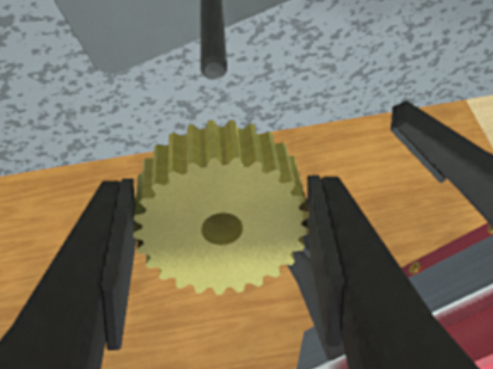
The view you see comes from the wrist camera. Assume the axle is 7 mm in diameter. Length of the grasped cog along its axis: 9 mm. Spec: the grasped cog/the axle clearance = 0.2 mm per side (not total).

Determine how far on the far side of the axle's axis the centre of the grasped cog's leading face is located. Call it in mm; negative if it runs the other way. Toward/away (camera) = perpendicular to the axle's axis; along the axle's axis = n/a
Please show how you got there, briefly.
Leading end at x=218, y=187, axle at x=214, y=70
Gap along the axis ≈ 41.1 mm
Pushed straight on, it lands at x=214, y=64
Its miss has a component of 6.2 px closer to the camera
Scale that way ≈ 3.49 px/mm
Offset = 6.2 / 3.49 = 1.8 mm
Answer: -1.8
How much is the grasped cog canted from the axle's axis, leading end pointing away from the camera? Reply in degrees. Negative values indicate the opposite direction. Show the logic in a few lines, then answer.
If it were straight, the grasped cog would be seen about 42° from end-on
It's seen about 44° from end-on
Its back end leans 44 - 42 = 2° farther from the camera, so its leading end points closer to the camera
Answer: -2
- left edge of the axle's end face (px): x=204, y=70
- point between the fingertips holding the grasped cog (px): x=221, y=203
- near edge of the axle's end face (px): x=213, y=62
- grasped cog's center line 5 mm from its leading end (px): x=220, y=208
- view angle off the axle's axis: 33°
